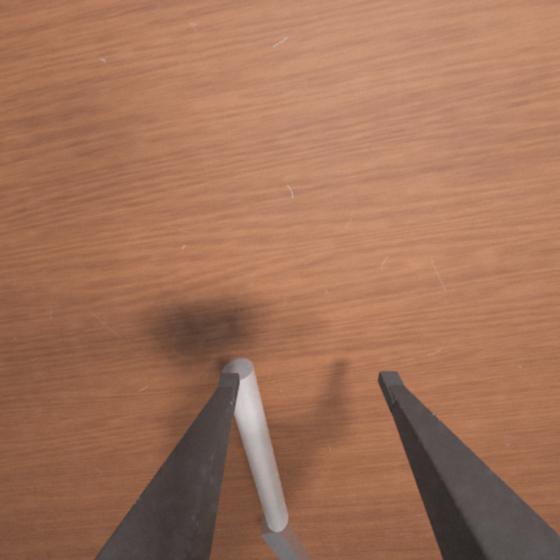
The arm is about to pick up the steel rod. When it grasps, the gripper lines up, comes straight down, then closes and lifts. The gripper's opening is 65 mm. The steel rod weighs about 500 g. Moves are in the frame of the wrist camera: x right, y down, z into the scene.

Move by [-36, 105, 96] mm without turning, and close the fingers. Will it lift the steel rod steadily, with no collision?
Yes.

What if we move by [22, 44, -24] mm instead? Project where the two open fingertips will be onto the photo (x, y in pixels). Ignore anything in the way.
[288, 516] and [460, 516]

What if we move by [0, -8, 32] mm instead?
[247, 344] and [357, 343]
